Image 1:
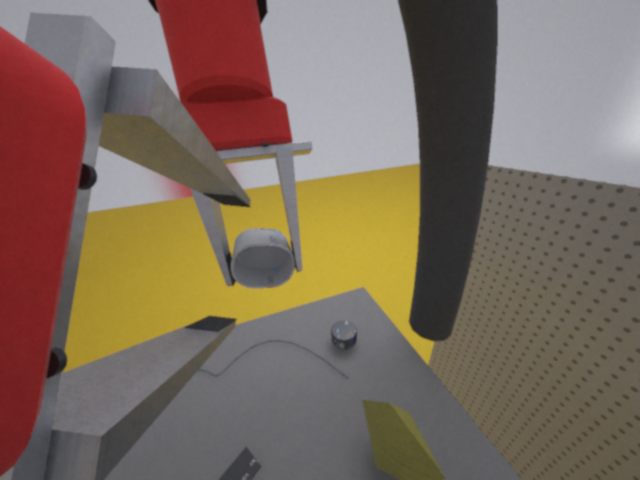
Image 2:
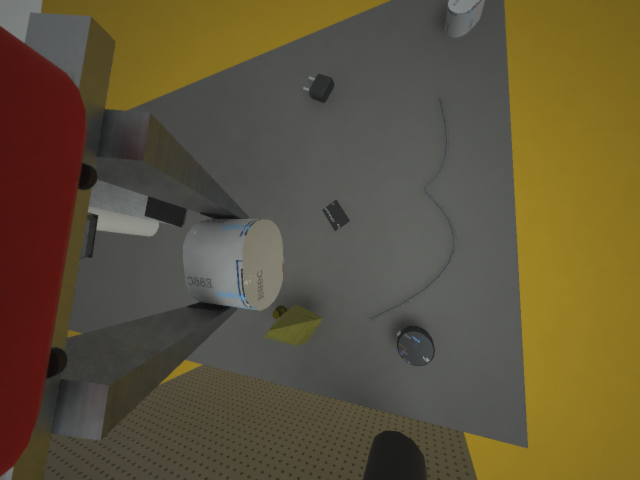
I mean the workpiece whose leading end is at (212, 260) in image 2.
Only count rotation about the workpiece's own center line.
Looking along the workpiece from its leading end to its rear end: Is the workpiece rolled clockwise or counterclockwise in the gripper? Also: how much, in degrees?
Clockwise, 13 degrees
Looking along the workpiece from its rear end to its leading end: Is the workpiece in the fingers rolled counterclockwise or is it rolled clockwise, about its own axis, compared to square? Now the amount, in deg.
Counterclockwise, 13 degrees
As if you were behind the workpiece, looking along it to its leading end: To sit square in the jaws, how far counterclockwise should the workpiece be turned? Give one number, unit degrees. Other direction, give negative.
-13
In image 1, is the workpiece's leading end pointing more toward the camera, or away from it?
Toward
